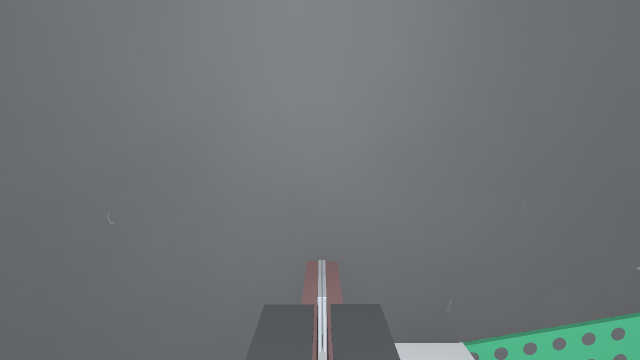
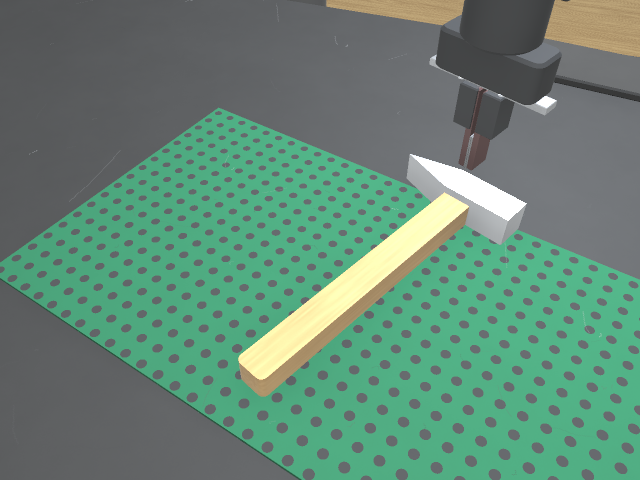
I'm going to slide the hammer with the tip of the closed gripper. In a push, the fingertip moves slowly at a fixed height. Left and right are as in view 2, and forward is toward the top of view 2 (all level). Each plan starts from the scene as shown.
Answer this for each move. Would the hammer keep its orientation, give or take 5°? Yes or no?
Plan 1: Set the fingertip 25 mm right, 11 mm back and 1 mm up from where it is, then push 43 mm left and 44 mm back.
Yes
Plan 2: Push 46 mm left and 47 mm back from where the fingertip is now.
No
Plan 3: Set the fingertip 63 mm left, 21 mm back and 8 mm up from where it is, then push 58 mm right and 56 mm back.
Yes
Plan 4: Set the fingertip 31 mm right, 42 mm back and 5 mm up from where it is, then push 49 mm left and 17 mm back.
Yes
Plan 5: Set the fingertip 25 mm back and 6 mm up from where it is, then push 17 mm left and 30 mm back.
Yes
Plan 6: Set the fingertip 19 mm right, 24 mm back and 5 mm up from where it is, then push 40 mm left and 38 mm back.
Yes
